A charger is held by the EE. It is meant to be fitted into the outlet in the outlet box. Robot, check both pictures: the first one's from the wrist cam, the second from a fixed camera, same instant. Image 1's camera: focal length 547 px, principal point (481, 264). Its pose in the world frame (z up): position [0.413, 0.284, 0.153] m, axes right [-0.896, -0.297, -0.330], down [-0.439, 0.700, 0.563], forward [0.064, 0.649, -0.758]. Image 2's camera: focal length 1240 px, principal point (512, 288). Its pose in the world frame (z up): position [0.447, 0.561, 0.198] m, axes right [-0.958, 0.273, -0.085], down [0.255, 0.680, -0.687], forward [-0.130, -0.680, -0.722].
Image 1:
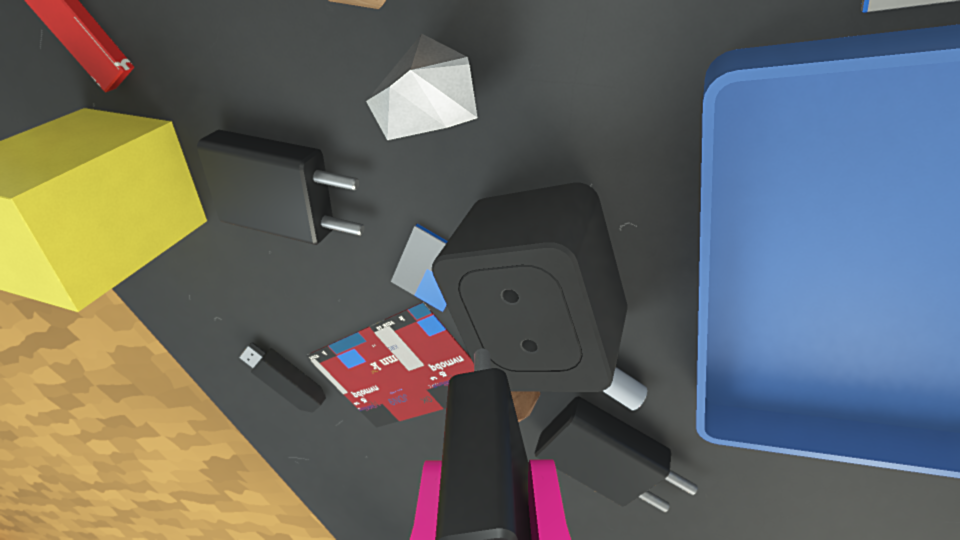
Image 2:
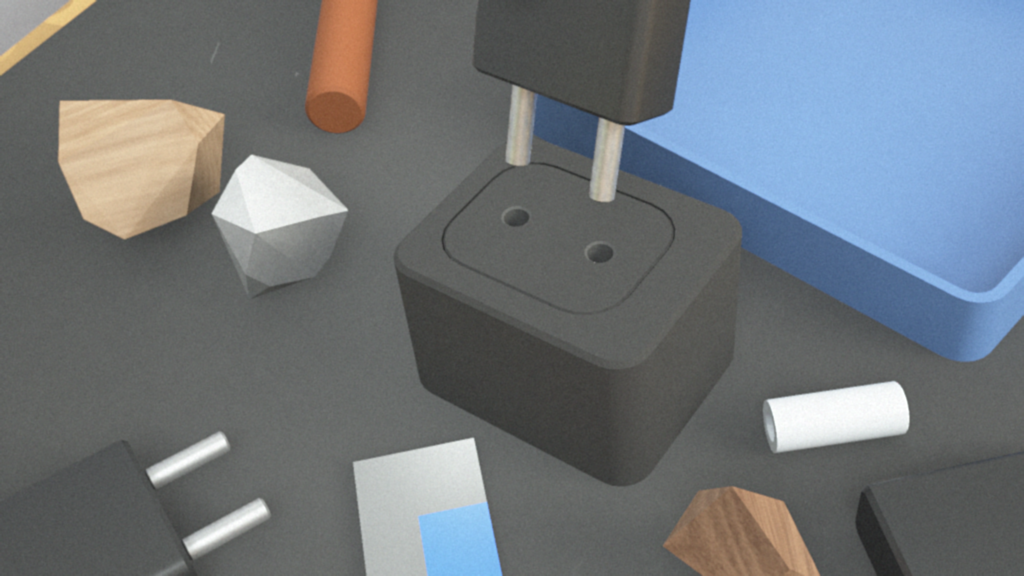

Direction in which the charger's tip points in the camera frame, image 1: [0.00, -0.46, 0.89]
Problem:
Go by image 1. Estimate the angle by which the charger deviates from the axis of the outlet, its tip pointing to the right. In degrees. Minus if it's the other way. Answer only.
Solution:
-16
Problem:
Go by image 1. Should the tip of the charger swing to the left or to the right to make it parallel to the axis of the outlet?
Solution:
Right
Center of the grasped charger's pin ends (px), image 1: (489, 381)
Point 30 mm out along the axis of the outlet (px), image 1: (487, 398)
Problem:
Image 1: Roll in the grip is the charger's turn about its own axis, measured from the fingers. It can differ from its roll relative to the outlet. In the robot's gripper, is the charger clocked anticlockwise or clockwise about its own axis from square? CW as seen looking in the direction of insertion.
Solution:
Anticlockwise
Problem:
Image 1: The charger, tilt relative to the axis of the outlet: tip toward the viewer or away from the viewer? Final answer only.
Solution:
Away
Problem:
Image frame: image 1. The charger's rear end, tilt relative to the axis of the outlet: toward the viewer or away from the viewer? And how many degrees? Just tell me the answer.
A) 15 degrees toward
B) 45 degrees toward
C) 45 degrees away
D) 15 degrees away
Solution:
A
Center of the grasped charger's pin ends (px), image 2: (558, 180)
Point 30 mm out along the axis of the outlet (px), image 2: (547, 107)
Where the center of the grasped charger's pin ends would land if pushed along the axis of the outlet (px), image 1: (509, 335)
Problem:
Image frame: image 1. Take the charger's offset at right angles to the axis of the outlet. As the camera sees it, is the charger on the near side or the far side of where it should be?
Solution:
the far side
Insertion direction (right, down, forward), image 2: [0.08, 0.69, 0.72]
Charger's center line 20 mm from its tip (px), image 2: (571, 69)
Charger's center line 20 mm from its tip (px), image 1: (490, 434)
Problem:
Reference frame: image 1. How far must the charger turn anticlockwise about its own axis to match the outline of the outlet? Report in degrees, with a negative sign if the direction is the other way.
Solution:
7
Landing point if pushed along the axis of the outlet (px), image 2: (564, 259)
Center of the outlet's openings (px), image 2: (557, 233)
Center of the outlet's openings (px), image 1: (520, 322)
